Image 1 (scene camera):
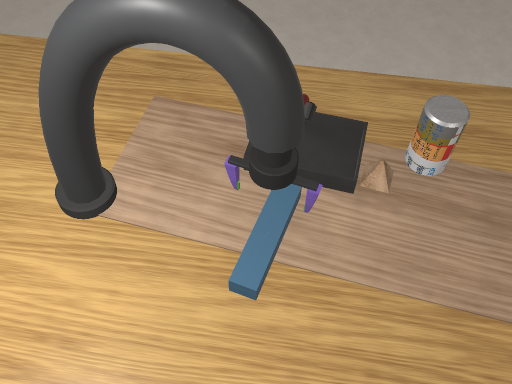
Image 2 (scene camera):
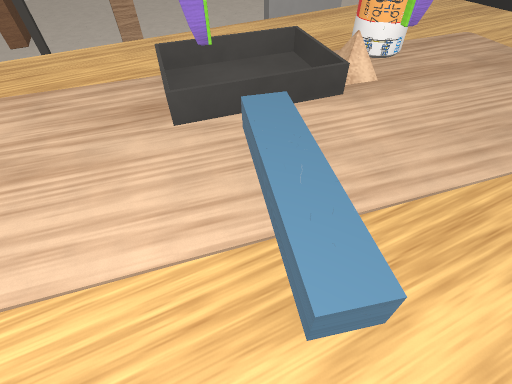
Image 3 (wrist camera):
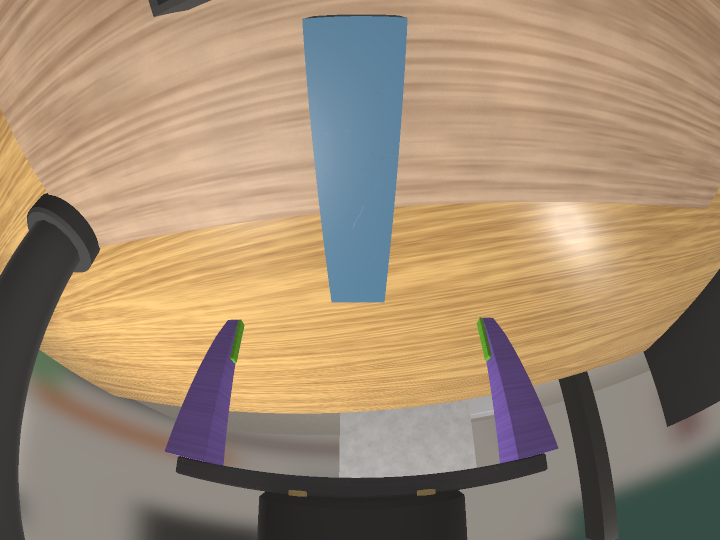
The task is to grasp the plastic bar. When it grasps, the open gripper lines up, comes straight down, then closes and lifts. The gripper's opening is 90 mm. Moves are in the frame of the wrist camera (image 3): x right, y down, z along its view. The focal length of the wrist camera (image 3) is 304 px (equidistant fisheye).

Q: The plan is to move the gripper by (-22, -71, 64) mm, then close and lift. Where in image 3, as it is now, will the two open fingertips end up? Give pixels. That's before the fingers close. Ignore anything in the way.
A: (251, 187) and (399, 182)

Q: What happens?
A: It's held firmly, and lifts cleanly.
